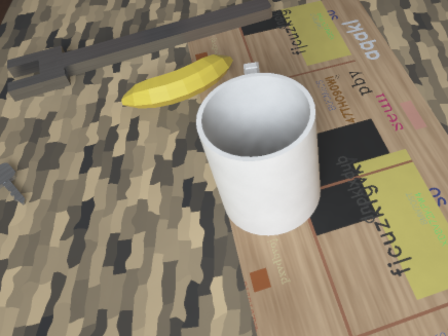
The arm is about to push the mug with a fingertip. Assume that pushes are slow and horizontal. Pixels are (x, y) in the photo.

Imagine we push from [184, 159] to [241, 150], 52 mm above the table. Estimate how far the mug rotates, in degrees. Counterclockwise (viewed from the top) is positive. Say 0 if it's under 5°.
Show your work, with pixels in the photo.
In the photo, it goes mostly right.
The center of mass is at [265, 155]. Projected to the push's height, it's at [263, 147].
The push's line passes through the center of mass.
Pushing right, through the center of mass, slides it with almost no turn.
Answer: 0
